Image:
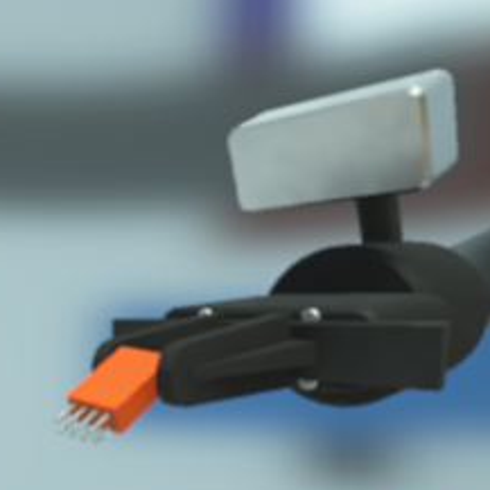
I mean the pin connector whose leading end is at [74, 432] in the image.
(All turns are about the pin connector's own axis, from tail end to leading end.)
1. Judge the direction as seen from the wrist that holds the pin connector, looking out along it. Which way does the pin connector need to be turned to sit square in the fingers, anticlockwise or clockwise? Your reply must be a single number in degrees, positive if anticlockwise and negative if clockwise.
-7
